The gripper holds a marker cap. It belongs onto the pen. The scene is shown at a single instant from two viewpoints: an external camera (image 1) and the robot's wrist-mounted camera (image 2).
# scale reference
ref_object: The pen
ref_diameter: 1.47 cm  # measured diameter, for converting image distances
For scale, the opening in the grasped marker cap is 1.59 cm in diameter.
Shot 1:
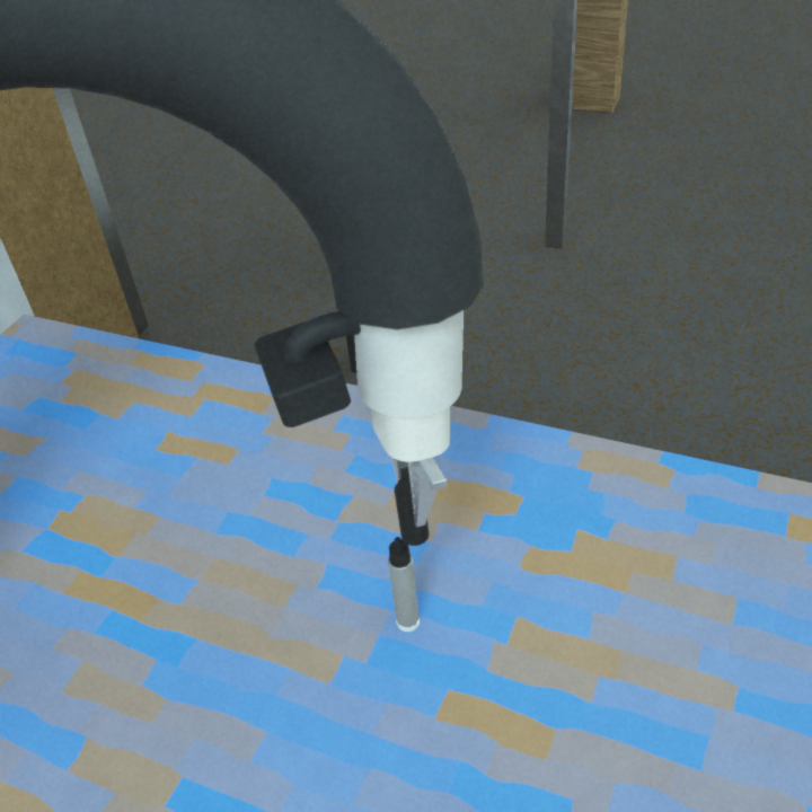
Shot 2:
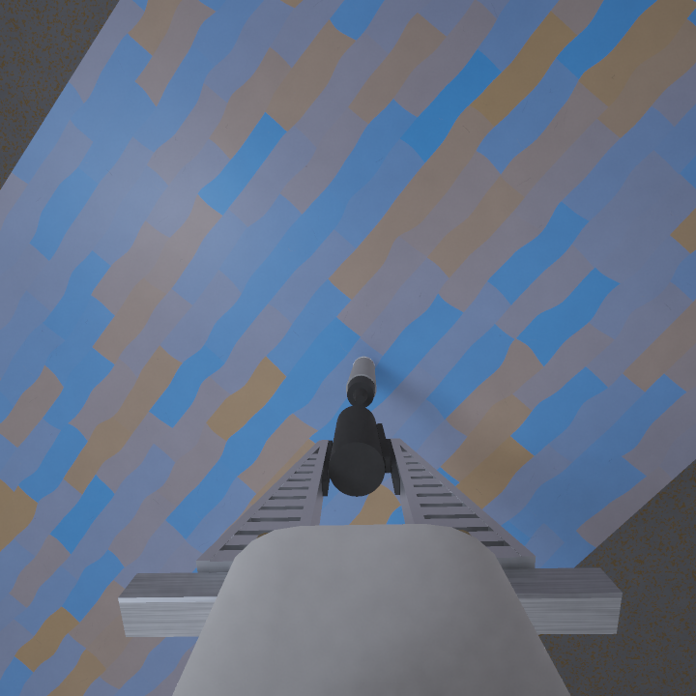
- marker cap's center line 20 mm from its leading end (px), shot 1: (412, 514)
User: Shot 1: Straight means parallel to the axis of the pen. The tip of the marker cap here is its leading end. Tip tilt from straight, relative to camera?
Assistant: 2° toward the camera.
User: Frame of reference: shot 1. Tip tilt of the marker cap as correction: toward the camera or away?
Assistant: As correction, the tip should be tilted 2° away from the camera.
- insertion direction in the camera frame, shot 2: [0.07, -0.10, 0.99]
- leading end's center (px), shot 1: (415, 535)
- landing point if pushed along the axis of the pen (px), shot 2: (356, 424)
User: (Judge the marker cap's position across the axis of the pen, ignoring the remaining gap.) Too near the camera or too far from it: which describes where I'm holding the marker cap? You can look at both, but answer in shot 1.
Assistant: Too far from it.
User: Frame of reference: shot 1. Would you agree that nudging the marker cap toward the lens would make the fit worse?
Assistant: No
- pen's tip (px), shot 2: (359, 399)
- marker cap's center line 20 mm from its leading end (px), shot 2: (356, 441)
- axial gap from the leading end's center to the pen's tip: 0.6 mm
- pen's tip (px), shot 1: (397, 539)
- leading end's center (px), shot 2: (356, 424)
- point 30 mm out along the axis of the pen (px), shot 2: (357, 421)
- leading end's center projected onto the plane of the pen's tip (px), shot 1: (415, 536)
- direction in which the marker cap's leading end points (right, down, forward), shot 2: [0.02, -0.09, 1.00]
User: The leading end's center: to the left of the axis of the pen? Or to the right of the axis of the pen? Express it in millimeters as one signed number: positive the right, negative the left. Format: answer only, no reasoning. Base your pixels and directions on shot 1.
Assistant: 11.7
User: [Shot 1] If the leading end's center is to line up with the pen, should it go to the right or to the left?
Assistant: left
